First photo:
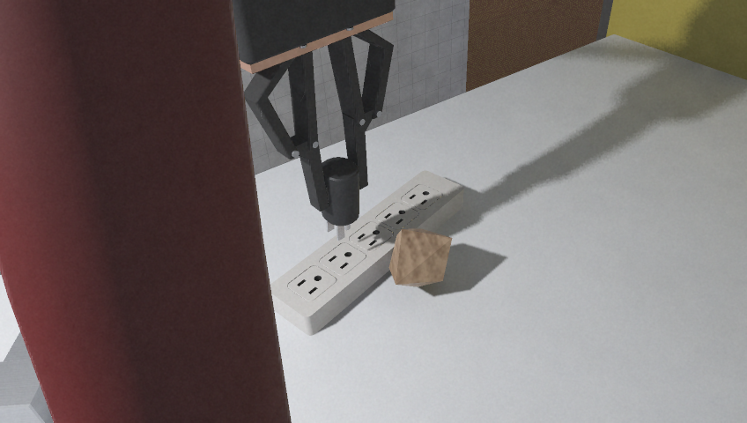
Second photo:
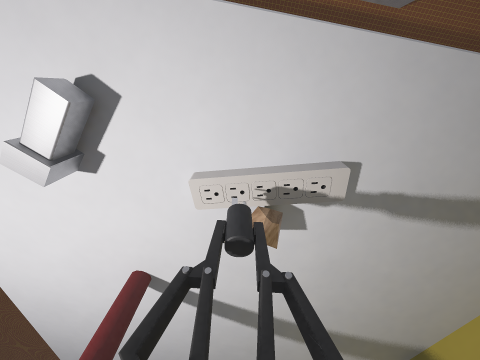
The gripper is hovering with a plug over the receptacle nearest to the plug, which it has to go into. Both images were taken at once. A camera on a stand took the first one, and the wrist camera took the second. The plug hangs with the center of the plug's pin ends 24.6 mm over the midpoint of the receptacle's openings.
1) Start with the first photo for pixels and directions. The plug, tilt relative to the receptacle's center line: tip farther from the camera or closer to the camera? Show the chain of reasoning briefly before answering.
If it were straight, the plug would be seen about 49° from end-on
It's seen about 48° from end-on
Its back end leans 49 - 48 = 1° closer to the camera, so its tip points farther from the camera
Final answer: farther
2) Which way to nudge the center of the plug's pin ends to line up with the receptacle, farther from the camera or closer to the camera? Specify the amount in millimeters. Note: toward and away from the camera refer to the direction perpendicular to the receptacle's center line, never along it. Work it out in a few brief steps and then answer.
The first photo: tip at x=341, y=231, receptacle at x=343, y=258
The second photo: tip at x=239, y=202, receptacle at x=237, y=192
Let g be the gap along the axis, d the offset away from the first photo's camera, and s the offset to the right in the first photo
s ≈ 1.2 mm
In the first photo it looks 20.3 mm out along the axis: 0.73 g + 0.68 d = 20.3
In the second photo it looks 11.1 mm out along the axis: 0.53 g - 0.73 d + 0.42 s = 11.1
Solving: g = 24.7 mm, d = 3.4 mm
Final answer: 3.4 mm closer
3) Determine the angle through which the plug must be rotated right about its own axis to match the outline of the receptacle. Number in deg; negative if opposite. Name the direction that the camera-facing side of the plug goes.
8
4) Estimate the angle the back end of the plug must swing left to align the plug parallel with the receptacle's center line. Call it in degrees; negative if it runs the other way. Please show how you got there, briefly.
Tip at x=341, y=231
50 mm back along its center line: x=339, y=179
If it were straight, that would be at x=333, y=178
The difference has a component of 5.2 px right
At about 1.41 px/mm, that's 5.2 / 1.41 = 3.7 mm
Its back end leans asin(3.7 / 50) = 4° that way, so its tip points left
Final answer: 4
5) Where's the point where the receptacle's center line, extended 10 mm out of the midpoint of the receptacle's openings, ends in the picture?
x=341, y=249
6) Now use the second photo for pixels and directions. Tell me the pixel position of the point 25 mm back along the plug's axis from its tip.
x=239, y=218
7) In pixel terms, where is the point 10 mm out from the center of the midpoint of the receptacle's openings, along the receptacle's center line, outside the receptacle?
x=237, y=197
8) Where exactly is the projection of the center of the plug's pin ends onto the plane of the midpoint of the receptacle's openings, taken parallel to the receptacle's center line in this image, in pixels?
x=240, y=191
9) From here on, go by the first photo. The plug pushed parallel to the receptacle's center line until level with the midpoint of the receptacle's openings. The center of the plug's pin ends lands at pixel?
x=344, y=255
